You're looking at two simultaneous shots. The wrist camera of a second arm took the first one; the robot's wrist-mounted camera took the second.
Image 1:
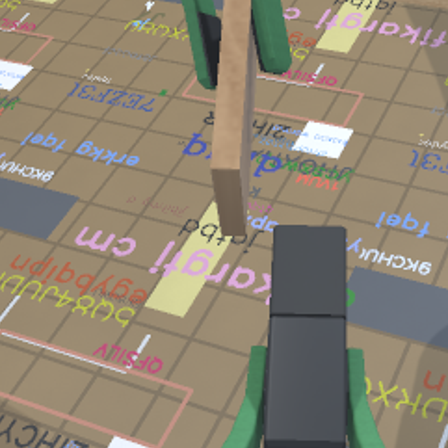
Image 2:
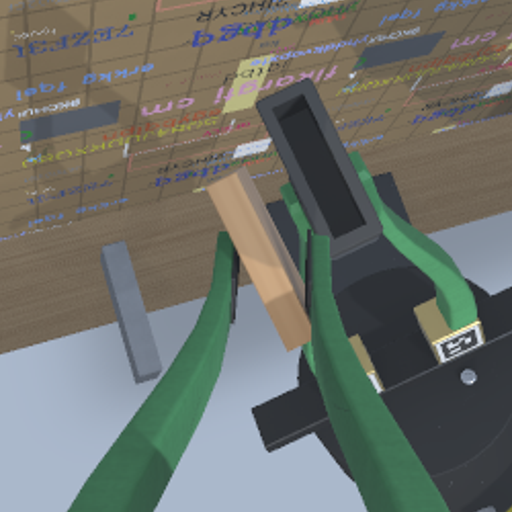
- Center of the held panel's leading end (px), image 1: (229, 205)
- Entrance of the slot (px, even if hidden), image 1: (308, 277)
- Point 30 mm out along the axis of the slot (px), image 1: (311, 165)
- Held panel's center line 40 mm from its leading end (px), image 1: (240, 46)
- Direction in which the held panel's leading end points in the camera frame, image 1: [-0.04, 0.93, -0.37]
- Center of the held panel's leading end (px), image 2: (265, 235)
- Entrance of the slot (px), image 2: (318, 165)
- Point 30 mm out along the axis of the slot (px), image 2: (313, 147)
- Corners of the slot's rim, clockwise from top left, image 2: (271, 108), (303, 93), (366, 223), (334, 239)
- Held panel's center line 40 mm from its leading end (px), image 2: (262, 257)
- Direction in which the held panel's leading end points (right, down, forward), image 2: [0.01, -0.04, 1.00]
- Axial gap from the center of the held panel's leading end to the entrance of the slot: 11.0 mm
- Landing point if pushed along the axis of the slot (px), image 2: (269, 237)
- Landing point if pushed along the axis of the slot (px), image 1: (225, 249)
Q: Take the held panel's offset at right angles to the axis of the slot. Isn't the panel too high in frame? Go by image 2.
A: No
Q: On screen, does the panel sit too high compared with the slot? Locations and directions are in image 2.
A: No
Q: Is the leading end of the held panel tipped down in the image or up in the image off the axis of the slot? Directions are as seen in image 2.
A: Up
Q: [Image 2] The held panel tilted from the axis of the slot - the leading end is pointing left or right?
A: Left
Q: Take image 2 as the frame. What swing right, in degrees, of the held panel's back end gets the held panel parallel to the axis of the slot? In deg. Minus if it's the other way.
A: -4
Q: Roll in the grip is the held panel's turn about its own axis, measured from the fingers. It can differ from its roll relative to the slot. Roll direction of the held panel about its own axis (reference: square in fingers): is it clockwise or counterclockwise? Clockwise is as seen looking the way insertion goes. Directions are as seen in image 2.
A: Counterclockwise
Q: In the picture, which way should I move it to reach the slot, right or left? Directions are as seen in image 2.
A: right
